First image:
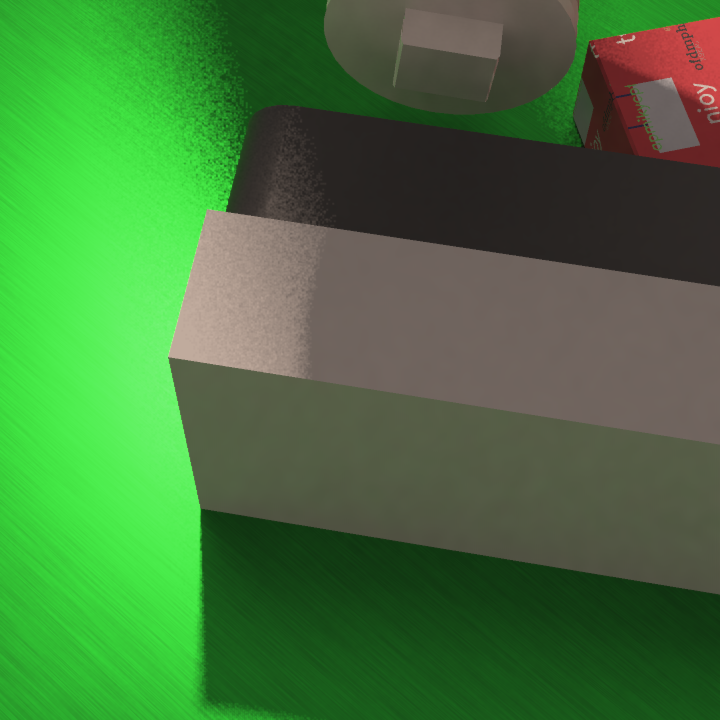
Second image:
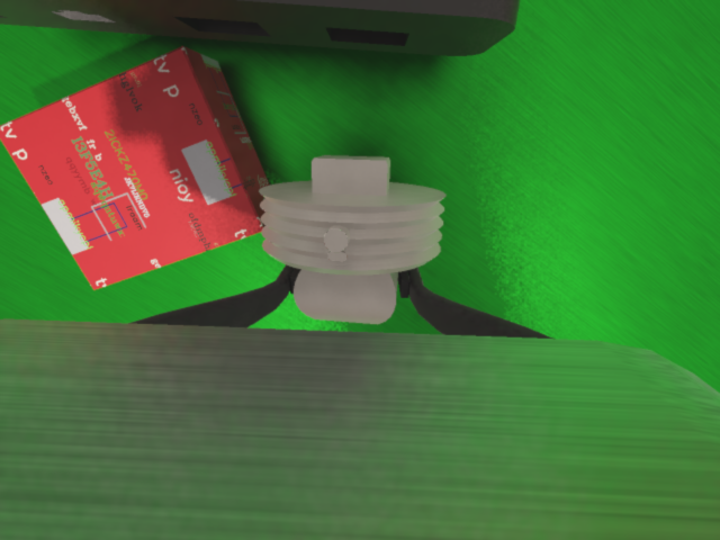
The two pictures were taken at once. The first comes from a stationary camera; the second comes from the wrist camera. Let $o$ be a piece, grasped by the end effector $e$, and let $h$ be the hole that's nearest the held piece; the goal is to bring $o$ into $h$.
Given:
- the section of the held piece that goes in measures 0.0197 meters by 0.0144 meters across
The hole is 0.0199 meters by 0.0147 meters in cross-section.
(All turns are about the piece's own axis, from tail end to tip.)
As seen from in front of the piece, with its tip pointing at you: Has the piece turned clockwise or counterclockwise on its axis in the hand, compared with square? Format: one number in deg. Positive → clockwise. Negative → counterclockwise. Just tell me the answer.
+5
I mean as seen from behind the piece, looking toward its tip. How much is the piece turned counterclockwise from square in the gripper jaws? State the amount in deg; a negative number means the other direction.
+5
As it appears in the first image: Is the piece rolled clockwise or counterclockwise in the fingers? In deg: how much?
clockwise, 5 deg
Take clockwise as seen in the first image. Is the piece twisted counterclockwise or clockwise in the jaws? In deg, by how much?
clockwise, 5 deg
